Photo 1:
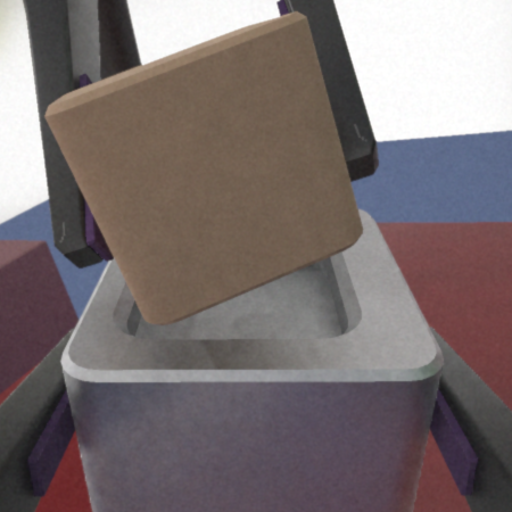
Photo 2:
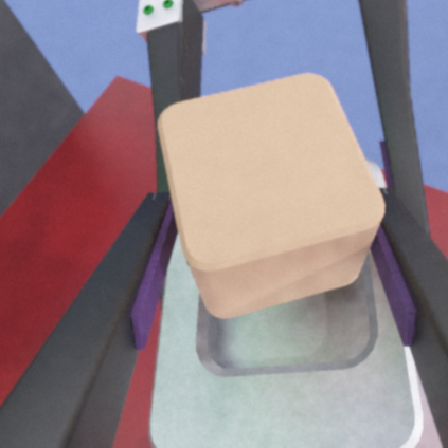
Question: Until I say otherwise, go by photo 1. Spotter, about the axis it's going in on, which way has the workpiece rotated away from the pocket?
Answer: Counterclockwise
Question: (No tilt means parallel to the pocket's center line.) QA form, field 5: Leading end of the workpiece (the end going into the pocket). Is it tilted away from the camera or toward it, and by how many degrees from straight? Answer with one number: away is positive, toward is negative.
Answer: -3°
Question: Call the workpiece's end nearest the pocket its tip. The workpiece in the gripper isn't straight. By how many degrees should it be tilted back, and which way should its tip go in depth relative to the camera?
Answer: 3°, tip away from the camera
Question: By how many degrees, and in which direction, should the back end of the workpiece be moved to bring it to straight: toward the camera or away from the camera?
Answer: 3°, toward the camera
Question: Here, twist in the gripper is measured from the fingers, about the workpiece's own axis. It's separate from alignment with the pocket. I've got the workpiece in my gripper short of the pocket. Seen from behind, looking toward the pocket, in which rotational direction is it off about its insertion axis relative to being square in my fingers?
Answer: Counter-clockwise
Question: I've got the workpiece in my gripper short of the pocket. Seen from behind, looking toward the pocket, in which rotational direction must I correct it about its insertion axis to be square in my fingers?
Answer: Clockwise
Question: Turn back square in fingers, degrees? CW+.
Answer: +15°
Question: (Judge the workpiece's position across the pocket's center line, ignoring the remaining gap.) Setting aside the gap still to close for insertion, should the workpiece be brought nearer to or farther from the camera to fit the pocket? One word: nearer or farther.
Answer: farther
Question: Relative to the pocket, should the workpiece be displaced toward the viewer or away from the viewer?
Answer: Away from the viewer
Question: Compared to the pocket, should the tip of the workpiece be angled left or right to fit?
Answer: Left.
